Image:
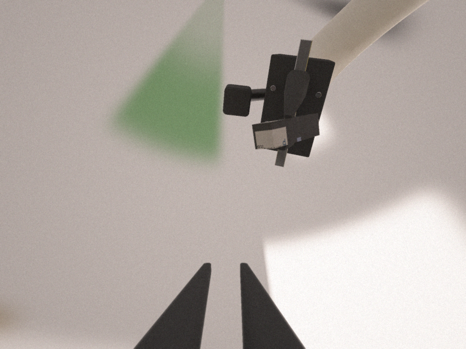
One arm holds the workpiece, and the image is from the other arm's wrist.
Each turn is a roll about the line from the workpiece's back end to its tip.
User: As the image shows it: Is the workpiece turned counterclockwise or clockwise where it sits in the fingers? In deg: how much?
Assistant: 22° counterclockwise

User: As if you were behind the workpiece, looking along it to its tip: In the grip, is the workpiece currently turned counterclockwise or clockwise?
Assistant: clockwise

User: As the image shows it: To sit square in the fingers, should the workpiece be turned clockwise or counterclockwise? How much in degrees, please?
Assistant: 22° clockwise
